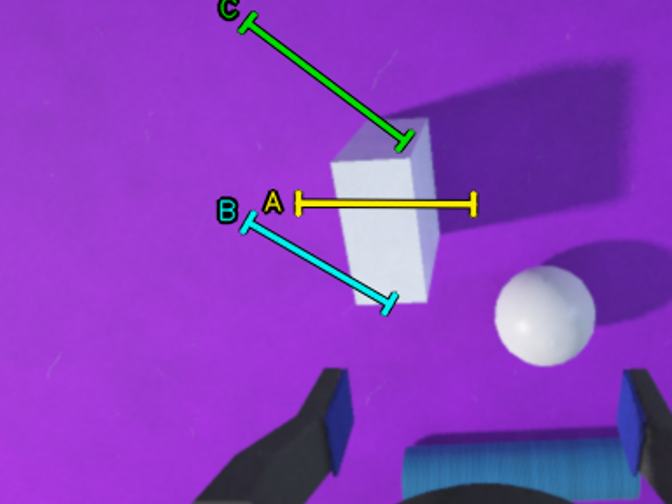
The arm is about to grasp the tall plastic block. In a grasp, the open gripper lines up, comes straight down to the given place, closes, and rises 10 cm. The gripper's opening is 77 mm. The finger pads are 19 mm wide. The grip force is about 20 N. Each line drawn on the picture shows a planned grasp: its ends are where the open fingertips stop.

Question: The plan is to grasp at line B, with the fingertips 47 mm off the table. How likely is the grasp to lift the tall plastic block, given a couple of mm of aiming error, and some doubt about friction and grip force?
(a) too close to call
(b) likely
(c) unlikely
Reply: c
